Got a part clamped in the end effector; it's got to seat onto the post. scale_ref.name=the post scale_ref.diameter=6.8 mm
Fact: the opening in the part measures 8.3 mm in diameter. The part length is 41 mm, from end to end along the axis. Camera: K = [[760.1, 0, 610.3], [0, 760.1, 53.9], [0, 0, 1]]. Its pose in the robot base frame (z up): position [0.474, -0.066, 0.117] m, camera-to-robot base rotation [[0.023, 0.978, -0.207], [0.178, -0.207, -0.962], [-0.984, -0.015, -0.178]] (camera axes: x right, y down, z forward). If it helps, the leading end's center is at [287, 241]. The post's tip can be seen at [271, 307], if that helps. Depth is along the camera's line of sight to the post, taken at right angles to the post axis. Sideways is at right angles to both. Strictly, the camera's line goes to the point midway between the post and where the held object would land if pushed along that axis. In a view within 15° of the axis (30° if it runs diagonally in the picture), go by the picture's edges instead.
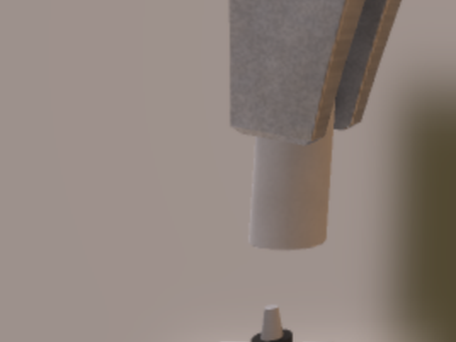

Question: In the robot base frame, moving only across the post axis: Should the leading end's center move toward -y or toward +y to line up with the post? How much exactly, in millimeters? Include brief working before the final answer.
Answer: Move to the right ≈ -2.7 mm, along [-0.08, -0.22, -0.97]
Move away from the viewer ≈ -2.6 mm, along [-0.23, -0.94, 0.23]
y: -2.7 × -0.22 + -2.6 × -0.94 = 3.0 mm
Answer: +y, 3.0 mm
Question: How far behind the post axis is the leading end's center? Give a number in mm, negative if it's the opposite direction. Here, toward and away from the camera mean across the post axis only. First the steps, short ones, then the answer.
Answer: Leading end at [287, 241], post at [271, 307]
Gap along the axis ≈ 9.8 mm
Pushed straight on, it lands at [288, 299]
Its miss has a component of 5.4 px away from the viewer
Scale that way ≈ 2.04 px/mm
Offset = 5.4 / 2.04 = 2.6 mm
Answer: 2.6
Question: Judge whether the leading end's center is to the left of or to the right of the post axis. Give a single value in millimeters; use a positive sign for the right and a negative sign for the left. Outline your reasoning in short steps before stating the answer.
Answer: Leading end at [287, 241], post at [271, 307]
Gap along the axis ≈ 9.8 mm
Pushed straight on, it lands at [288, 299]
Its miss has a component of 17.7 px to the right
Scale that way ≈ 6.68 px/mm
Offset = 17.7 / 6.68 = 2.6 mm
Answer: 2.6
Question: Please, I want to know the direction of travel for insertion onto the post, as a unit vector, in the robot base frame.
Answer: [0.97, -0.25, -0.02]
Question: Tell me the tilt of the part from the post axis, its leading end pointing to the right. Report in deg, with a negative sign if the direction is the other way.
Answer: -4
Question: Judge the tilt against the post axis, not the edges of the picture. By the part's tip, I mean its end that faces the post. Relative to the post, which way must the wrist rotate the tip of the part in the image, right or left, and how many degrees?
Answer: Right, 4 degrees
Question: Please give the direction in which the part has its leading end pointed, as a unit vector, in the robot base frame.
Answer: [0.97, -0.22, 0.05]
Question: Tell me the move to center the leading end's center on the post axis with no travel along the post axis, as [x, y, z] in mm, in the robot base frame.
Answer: [0.8, 3.1, 2.0]
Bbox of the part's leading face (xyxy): [248, 232, 326, 251]
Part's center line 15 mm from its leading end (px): [293, 151]
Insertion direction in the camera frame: [0.00, 1.00, 0.04]
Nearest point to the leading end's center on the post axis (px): [270, 247]
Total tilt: 4°
